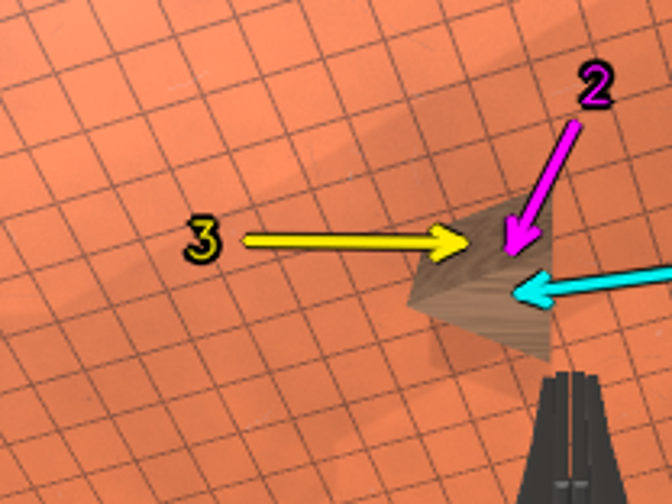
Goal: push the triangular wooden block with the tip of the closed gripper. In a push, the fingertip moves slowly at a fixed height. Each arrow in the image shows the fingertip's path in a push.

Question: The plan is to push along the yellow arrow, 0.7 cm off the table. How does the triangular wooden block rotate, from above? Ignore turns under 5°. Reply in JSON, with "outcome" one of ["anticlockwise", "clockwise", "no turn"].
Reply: {"outcome": "no turn"}
